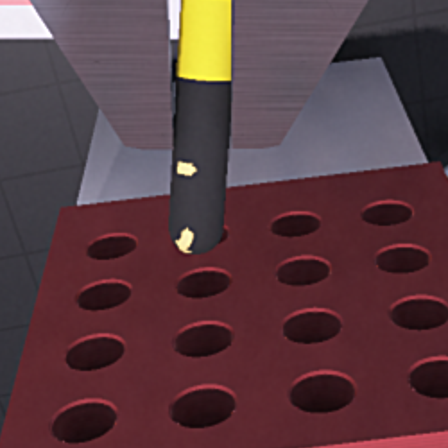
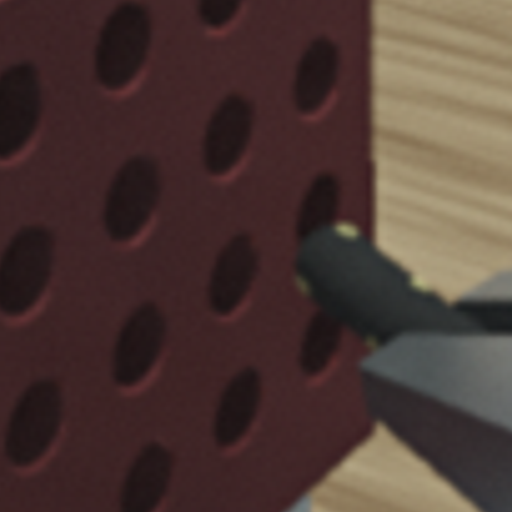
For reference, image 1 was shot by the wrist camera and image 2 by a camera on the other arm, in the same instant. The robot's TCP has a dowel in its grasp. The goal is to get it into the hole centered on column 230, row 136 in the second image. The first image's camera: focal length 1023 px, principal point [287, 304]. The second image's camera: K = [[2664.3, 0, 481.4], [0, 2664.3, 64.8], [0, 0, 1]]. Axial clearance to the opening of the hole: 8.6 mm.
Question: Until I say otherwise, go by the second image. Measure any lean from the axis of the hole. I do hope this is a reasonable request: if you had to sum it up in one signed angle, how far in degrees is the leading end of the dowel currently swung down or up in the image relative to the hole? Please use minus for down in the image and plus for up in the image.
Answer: +19°
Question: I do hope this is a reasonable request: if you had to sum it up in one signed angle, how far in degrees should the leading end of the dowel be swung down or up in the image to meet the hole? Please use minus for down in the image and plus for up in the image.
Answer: -19°
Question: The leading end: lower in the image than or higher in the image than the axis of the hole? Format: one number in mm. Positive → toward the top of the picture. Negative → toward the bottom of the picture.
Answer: -7.9
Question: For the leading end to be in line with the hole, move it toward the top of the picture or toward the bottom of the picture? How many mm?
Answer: up, 7.9 mm
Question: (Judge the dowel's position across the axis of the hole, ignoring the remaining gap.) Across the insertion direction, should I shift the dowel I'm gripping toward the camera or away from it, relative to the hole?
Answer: I should shift it toward the camera.
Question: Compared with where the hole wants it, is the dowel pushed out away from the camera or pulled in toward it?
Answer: Pushed out
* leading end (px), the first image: [194, 253]
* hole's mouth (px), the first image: [203, 338]
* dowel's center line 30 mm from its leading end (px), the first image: [207, 39]
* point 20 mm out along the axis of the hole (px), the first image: [181, 212]
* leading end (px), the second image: [308, 244]
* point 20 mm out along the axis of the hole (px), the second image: [409, 186]
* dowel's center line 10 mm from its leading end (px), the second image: [381, 302]
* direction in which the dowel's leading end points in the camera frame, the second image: [-0.72, -0.51, 0.47]
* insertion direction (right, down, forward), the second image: [-0.87, -0.22, 0.45]
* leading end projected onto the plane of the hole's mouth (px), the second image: [234, 222]
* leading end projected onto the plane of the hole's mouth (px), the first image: [202, 303]
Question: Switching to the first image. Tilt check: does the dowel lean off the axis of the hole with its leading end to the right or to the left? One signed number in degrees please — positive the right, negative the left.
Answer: -13
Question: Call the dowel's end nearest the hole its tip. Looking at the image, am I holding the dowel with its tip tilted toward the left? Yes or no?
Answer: Yes
